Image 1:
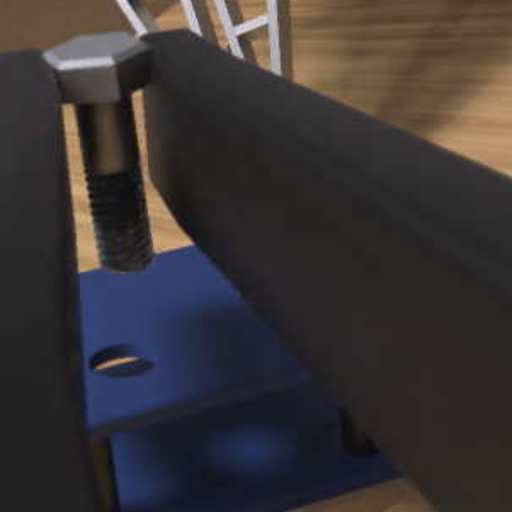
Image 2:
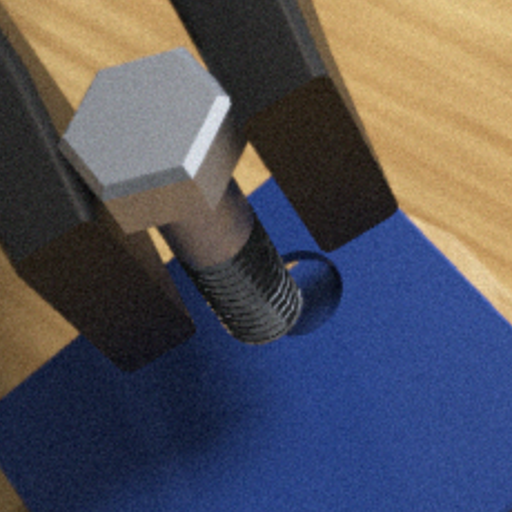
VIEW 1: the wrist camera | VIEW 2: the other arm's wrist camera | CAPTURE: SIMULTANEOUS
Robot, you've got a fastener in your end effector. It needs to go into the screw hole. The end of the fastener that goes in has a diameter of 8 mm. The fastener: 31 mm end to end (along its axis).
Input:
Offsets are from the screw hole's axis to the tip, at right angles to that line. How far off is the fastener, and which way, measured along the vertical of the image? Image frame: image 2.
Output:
7.0 mm toward the bottom
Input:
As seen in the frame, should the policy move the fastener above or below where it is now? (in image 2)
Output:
Above
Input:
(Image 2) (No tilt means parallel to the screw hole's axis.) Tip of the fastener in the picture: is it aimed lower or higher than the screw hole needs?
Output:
lower
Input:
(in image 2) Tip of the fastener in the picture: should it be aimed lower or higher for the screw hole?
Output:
higher
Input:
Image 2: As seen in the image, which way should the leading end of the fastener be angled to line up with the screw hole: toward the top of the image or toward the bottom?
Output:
top
